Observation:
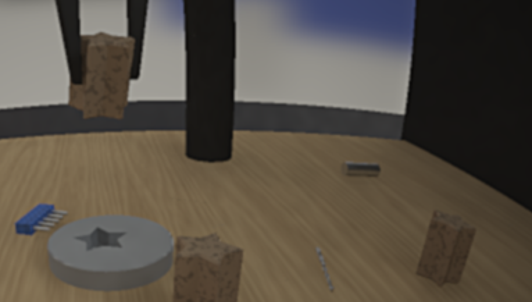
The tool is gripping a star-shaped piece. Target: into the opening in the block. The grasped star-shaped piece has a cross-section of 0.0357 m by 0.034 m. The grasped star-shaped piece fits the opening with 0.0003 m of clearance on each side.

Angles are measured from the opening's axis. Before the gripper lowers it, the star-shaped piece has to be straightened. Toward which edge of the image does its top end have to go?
Left

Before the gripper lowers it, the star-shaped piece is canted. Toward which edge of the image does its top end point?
Right

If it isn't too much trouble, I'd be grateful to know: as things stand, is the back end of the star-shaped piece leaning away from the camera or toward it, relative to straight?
Toward

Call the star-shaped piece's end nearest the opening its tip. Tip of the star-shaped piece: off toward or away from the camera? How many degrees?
Away, 12.6°

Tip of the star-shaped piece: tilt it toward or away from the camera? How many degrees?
Toward, 12.6°

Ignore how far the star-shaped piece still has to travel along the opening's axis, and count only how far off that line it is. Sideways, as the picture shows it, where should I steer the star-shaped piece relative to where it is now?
Further left

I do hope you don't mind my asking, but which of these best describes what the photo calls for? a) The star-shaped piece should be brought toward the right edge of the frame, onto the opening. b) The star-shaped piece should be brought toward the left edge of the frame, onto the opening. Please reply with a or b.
b
